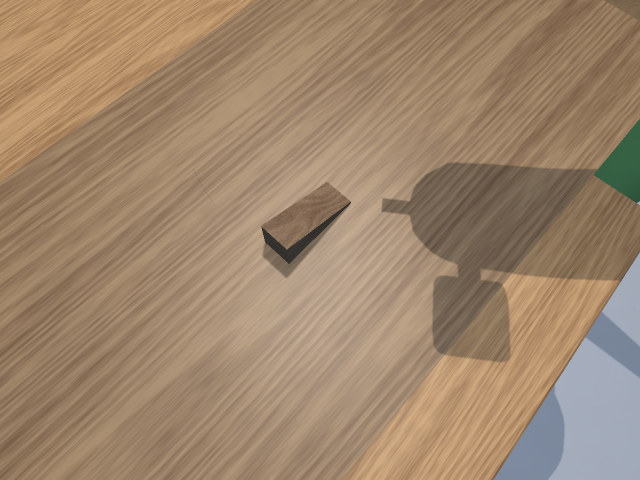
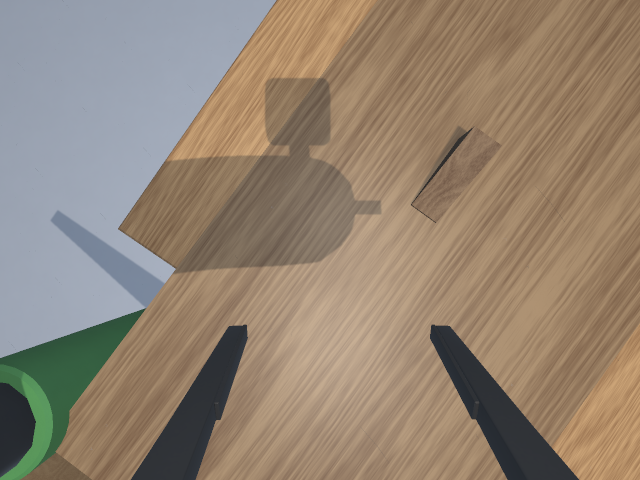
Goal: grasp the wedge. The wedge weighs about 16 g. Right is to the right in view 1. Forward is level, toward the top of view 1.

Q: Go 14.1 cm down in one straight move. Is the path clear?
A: Yes
